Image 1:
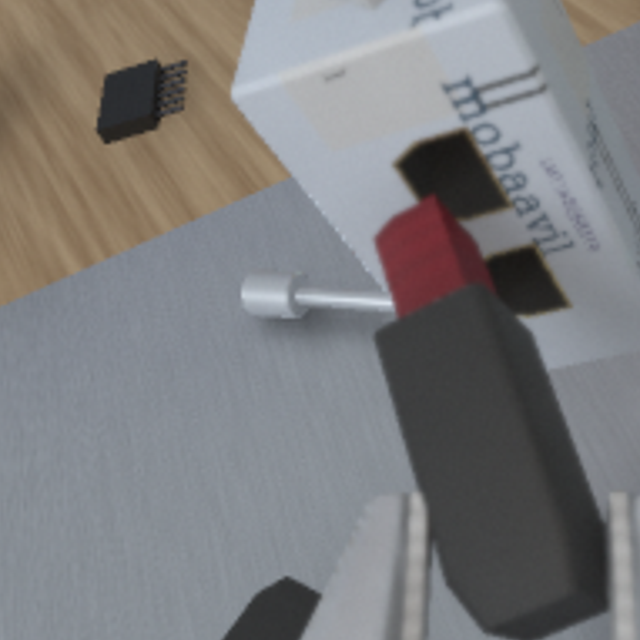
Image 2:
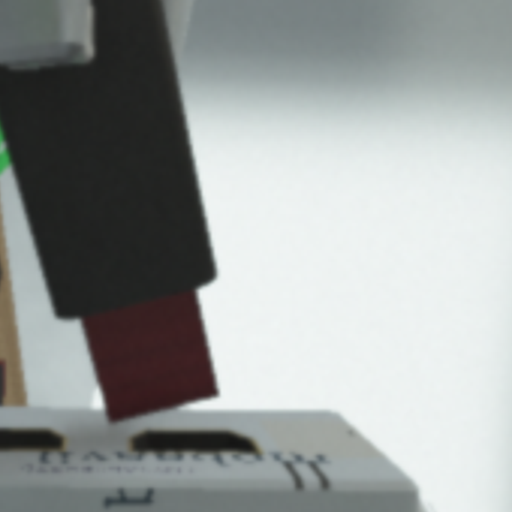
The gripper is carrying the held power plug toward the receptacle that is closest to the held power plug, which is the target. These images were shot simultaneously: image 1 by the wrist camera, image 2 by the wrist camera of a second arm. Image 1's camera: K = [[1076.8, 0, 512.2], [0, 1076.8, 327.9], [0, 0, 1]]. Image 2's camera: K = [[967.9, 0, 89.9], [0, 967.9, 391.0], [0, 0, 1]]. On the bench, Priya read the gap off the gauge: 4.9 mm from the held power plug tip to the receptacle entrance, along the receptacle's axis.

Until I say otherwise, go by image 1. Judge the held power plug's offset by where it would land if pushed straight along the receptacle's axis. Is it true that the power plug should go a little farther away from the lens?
No
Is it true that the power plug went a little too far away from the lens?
Yes
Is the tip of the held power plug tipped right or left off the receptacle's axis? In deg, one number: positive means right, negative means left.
-20
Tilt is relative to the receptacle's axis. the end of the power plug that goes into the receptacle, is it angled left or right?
left
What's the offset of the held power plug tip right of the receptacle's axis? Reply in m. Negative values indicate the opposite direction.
-0.0031
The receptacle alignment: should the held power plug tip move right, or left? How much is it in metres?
0.0031 m right
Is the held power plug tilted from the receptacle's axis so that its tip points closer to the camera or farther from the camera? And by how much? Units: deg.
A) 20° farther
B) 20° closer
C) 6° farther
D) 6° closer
D
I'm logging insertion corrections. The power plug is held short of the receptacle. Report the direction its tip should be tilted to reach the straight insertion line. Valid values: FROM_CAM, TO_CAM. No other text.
FROM_CAM
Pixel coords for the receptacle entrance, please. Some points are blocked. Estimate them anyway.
(450, 180)
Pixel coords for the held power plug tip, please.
(422, 234)
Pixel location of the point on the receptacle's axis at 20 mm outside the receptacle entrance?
(441, 296)
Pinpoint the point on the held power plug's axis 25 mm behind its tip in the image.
(475, 393)
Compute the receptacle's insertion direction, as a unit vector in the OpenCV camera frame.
[0.02, -0.80, 0.60]
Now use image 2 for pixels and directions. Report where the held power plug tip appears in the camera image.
(160, 393)
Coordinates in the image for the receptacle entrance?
(192, 441)
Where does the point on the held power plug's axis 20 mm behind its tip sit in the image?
(125, 251)
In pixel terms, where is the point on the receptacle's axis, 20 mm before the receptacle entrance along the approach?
(196, 282)
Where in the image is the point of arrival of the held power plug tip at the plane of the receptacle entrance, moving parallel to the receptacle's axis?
(159, 430)
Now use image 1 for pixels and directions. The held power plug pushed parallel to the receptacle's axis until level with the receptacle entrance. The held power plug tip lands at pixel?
(425, 208)
